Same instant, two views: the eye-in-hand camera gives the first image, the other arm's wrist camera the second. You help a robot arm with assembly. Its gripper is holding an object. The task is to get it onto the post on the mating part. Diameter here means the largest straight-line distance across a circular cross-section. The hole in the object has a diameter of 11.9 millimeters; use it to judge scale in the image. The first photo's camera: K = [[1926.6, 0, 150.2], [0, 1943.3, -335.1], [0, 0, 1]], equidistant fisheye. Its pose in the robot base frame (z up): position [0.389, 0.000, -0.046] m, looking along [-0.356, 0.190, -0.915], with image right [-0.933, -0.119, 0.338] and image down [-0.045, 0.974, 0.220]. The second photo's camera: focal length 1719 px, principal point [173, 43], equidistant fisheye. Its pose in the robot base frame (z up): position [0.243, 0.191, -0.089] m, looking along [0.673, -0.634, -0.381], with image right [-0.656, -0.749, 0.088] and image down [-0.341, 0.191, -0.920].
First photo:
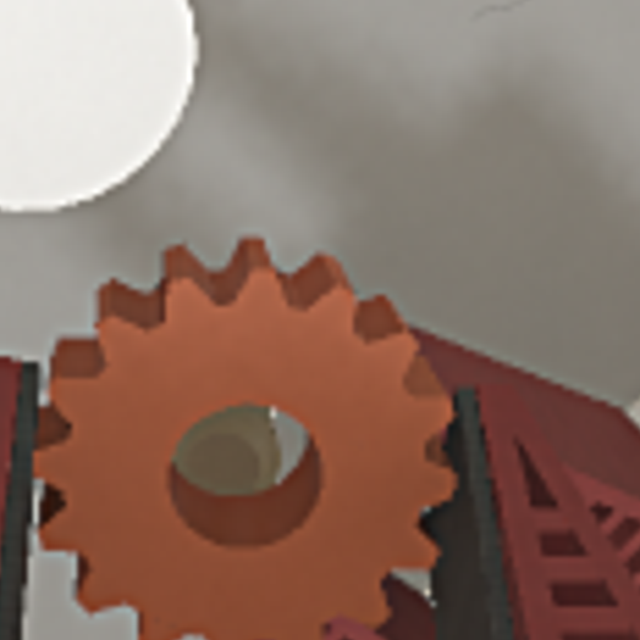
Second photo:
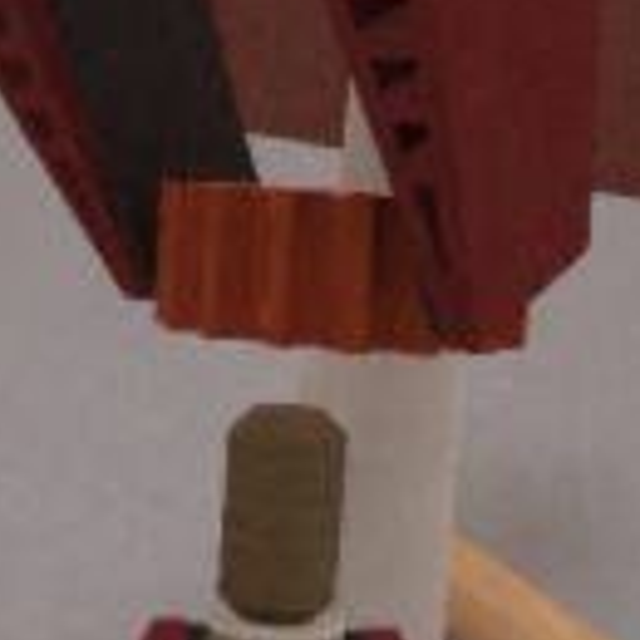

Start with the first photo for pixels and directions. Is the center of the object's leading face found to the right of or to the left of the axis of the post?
Right
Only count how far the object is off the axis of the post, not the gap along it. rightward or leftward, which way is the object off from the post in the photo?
rightward
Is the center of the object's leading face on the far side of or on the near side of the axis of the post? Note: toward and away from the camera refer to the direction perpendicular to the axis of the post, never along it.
Near side
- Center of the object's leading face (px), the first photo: [236, 429]
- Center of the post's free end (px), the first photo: [222, 468]
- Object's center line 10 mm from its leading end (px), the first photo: [243, 467]
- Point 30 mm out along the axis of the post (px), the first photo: [243, 597]
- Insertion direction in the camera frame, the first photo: [-0.02, 0.09, 1.00]
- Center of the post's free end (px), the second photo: [289, 408]
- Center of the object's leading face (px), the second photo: [340, 333]
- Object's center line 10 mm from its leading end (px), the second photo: [348, 221]
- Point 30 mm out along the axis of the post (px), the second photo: [311, 64]
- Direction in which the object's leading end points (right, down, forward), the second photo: [-0.06, 1.00, -0.07]
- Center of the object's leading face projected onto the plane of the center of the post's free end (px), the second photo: [335, 405]
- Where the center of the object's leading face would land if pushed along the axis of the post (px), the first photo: [231, 407]
